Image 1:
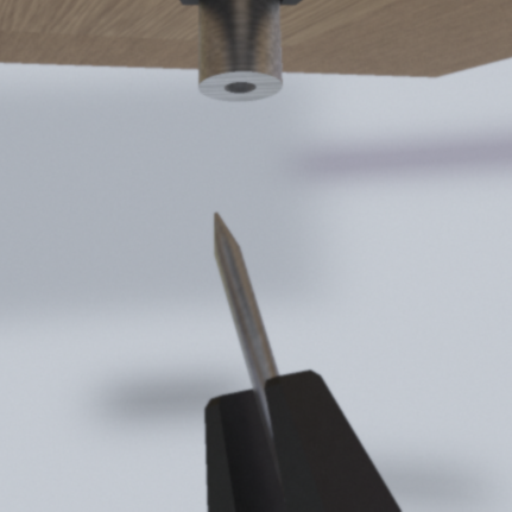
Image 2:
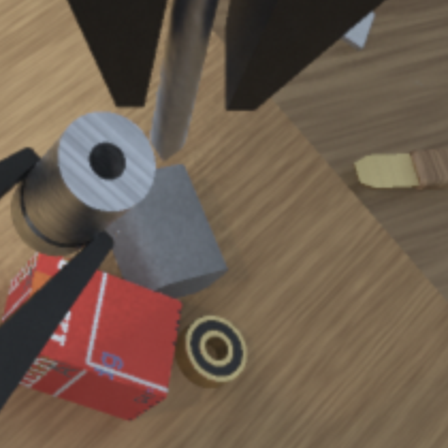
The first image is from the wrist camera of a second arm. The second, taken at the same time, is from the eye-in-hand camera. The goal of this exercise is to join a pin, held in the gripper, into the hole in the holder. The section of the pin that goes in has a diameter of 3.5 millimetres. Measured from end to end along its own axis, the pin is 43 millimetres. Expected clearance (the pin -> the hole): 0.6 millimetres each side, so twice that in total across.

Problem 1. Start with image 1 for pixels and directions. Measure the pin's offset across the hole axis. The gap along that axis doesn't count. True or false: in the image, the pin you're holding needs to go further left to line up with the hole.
False
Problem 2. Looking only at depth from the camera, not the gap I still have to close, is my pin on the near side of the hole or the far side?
It's on the near side.
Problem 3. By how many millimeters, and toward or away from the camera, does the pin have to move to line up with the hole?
5.0 mm away from the camera.
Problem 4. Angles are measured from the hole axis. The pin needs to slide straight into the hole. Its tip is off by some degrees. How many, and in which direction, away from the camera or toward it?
8 degrees, away from the camera.
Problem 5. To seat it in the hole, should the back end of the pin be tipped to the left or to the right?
left
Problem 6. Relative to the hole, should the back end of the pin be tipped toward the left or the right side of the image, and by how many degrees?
Toward the left side, 16 degrees
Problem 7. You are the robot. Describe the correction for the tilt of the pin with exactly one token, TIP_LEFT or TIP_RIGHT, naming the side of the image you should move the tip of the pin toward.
TIP_RIGHT
